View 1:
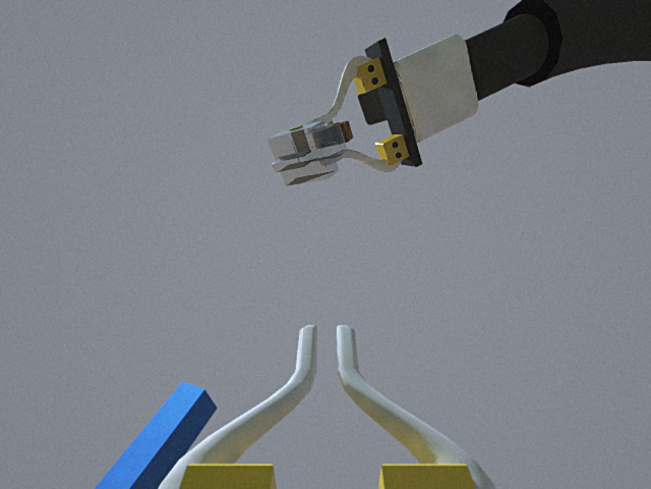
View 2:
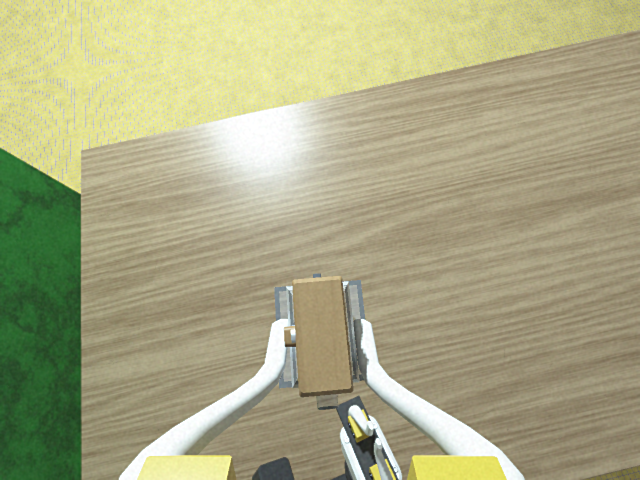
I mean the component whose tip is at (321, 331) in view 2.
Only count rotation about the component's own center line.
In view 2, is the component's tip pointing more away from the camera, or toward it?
away
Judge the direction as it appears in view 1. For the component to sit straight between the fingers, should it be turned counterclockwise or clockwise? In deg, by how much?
counterclockwise, 4.9°
